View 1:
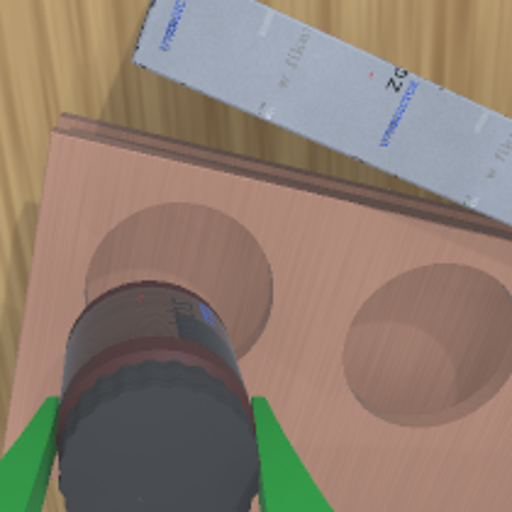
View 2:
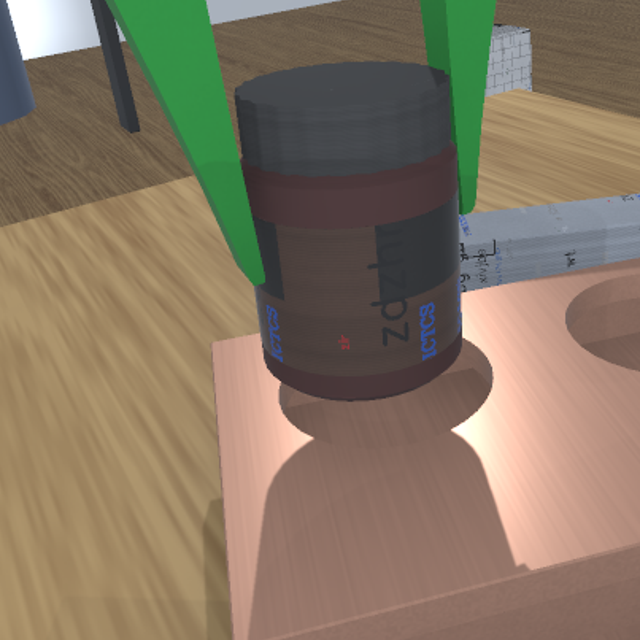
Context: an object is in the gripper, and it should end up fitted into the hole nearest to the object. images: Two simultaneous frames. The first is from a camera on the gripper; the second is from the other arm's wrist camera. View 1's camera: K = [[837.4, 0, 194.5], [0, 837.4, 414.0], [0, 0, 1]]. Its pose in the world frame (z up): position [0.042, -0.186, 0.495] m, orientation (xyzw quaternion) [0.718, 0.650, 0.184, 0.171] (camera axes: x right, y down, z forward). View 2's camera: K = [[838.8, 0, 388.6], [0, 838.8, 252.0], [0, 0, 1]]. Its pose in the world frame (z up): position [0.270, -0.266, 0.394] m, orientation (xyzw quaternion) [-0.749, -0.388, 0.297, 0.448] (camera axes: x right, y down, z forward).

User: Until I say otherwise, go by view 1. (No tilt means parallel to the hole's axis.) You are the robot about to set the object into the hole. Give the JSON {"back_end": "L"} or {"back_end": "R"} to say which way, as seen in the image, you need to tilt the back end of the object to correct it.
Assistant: {"back_end": "L"}
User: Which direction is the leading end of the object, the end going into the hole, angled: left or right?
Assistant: left
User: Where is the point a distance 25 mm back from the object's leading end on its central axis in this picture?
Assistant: [153, 401]
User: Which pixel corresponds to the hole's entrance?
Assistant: [179, 296]
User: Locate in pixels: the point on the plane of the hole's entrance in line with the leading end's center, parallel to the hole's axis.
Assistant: [149, 331]
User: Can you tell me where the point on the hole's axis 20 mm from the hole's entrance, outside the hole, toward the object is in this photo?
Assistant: [181, 325]
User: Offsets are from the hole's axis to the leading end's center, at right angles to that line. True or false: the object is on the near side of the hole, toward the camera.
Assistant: False
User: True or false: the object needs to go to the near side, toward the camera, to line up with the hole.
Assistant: True
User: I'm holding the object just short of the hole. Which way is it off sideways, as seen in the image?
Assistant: Left.
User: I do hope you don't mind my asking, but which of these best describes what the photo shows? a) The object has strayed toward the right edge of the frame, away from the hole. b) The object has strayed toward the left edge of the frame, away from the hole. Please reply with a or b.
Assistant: b
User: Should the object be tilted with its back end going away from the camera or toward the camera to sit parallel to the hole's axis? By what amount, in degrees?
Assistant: 1° away
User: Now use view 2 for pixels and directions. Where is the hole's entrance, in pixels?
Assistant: [385, 379]
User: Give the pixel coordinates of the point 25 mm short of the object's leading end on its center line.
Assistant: [354, 243]
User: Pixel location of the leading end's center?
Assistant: [363, 351]
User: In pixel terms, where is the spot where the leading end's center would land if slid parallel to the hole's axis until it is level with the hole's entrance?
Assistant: [371, 412]
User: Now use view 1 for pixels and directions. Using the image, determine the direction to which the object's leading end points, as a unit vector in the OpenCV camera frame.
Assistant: [-0.09, -0.47, 0.88]
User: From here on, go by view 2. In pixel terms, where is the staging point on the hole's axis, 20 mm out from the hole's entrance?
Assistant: [376, 305]
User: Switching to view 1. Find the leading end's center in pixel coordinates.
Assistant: [148, 356]
